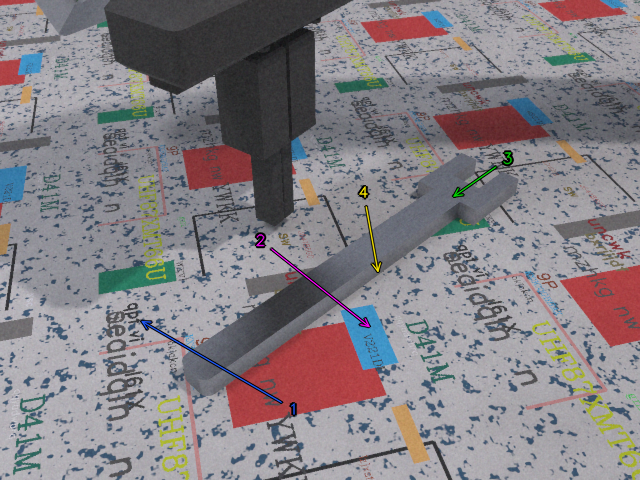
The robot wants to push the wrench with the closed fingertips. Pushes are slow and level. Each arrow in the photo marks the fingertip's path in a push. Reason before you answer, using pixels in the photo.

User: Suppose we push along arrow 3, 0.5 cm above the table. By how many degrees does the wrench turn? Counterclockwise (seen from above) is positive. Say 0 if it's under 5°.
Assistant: Center of mass: [378, 249]
Path: [495, 166] to [454, 196]
The line of the push goes through the center of mass.
That leaves almost no lever to turn it.
Answer: 0
